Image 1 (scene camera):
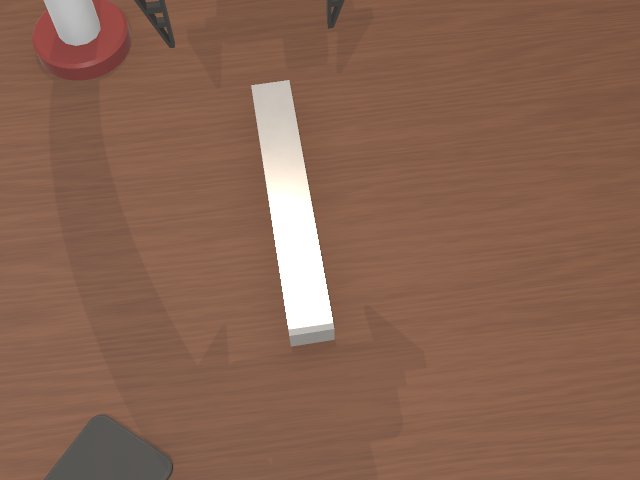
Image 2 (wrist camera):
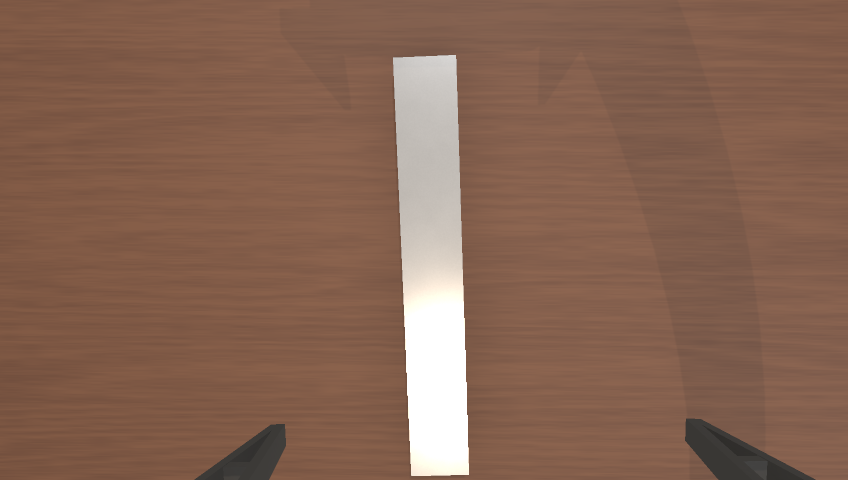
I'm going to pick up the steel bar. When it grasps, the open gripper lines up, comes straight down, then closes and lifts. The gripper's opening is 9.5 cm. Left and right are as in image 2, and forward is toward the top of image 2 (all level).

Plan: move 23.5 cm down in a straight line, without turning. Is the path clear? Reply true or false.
false
